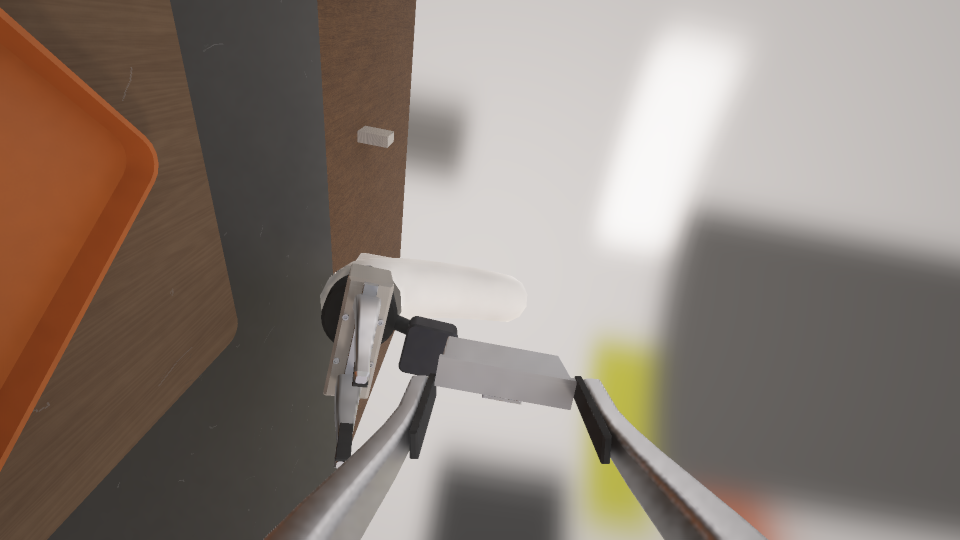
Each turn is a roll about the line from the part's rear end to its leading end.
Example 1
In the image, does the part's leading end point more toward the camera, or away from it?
away
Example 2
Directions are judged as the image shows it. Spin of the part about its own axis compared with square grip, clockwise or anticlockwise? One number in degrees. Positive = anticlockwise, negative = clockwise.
-10
